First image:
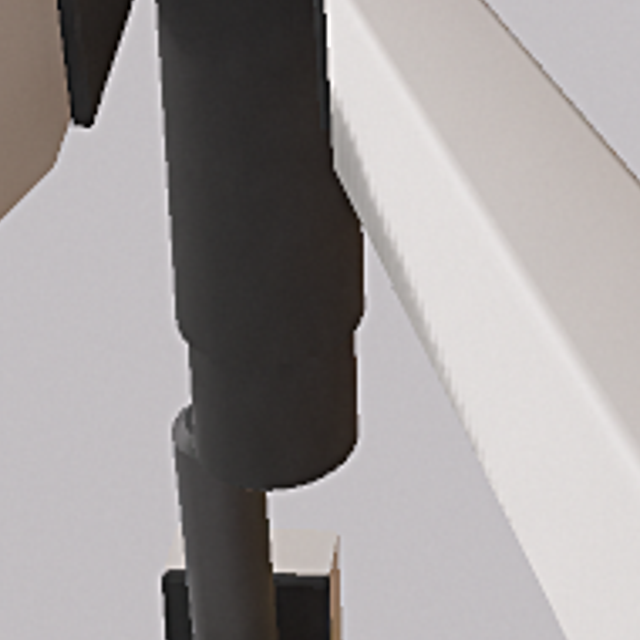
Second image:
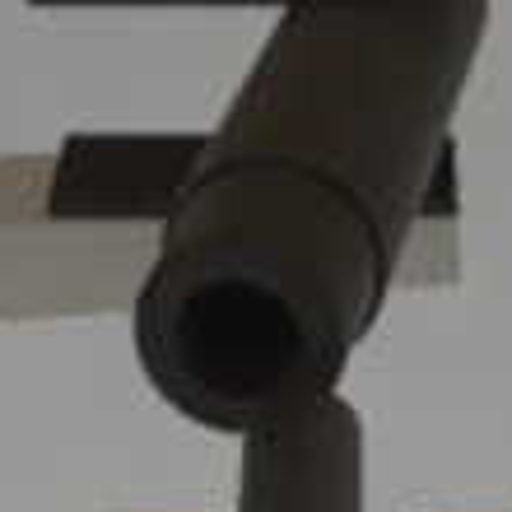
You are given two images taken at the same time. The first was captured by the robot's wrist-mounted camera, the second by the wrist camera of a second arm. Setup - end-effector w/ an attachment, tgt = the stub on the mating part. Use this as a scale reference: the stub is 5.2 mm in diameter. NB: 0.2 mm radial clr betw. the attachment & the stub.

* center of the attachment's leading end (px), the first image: [277, 441]
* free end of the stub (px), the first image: [215, 417]
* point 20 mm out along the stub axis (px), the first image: [191, 146]
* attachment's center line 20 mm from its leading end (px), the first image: [263, 136]
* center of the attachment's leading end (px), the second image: [238, 340]
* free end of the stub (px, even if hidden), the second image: [304, 431]
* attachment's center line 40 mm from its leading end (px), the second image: [372, 55]
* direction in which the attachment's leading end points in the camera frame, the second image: [-0.04, 0.52, -0.86]
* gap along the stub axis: 0.8 mm
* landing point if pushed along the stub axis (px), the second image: [237, 348]
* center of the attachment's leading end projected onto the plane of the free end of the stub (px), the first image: [277, 451]
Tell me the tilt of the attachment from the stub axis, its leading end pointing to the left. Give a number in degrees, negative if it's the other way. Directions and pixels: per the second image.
8
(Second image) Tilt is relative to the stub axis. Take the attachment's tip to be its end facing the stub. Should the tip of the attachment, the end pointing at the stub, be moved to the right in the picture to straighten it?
Yes
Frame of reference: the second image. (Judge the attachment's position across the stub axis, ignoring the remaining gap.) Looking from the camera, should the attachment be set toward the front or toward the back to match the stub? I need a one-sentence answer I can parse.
It should be set toward the back.
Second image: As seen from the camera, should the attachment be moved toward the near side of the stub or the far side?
far
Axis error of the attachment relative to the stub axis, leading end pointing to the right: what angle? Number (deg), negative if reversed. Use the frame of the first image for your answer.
-1
